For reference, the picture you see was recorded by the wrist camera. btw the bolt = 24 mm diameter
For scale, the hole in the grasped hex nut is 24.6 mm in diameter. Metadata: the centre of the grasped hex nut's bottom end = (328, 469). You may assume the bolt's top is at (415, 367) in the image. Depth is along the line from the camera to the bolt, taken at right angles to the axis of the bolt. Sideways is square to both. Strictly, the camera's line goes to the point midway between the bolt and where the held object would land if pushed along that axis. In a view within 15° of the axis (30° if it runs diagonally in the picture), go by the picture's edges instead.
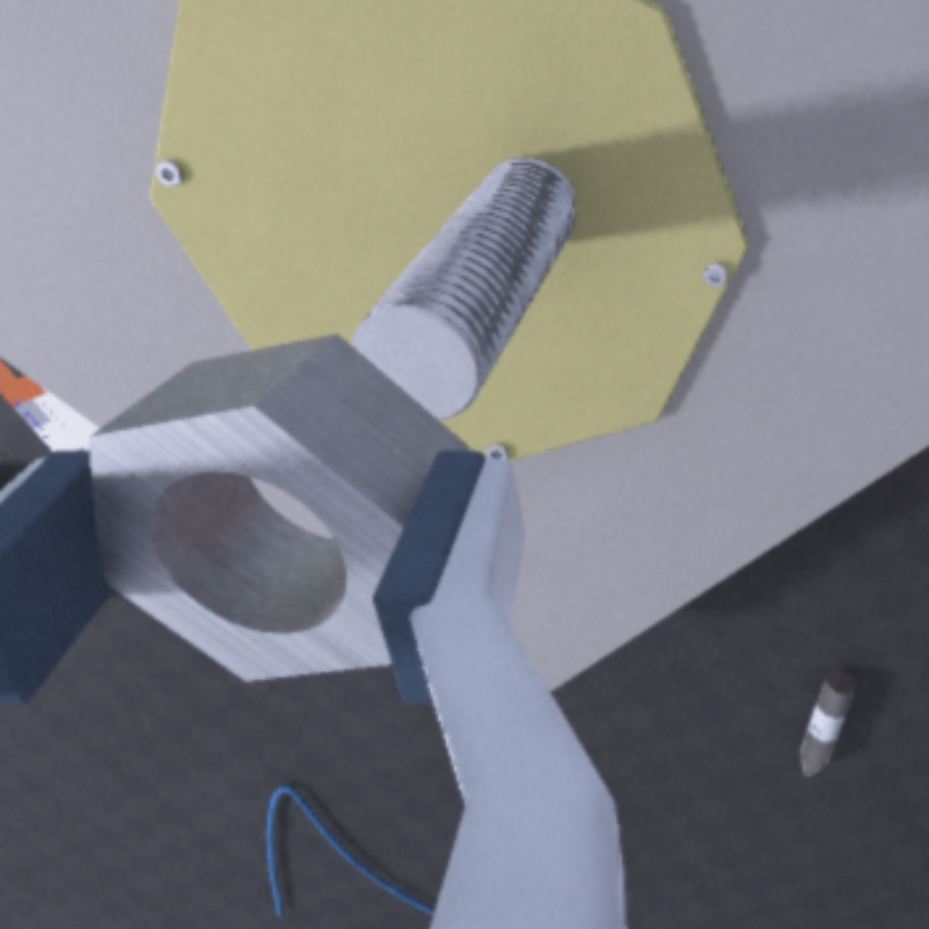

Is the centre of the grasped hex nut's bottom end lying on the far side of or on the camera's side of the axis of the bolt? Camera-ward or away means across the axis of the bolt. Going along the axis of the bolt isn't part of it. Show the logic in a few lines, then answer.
Leading end at (328, 469), bolt at (415, 367)
Gap along the axis ≈ 38.9 mm
Pushed straight on, it lands at (420, 343)
Its miss has a component of 22.6 px towards the camera
Scale that way ≈ 4.73 px/mm
Offset = 22.6 / 4.73 = 4.8 mm
=> Camera's side
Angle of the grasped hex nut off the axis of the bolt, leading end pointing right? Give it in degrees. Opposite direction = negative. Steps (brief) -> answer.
Leading end at (328, 469)
20 mm back along its center line: (250, 554)
If it were straight, that would be at (261, 560)
The difference has a component of 12.2 px left
At about 8.6 px/mm, that's 12.2 / 8.6 = 1.4 mm
Its tail end leans asin(1.4 / 20) = 4° that way, so its leading end points right
=> +4
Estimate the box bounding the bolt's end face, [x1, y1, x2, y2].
[353, 311, 476, 419]
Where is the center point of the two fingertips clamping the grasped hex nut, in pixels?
(286, 502)
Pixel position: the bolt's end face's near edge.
(445, 325)
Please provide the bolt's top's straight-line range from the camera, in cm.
18.5 cm
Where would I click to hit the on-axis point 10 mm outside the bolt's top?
(395, 395)
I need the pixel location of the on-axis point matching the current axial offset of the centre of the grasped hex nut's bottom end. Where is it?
(323, 496)
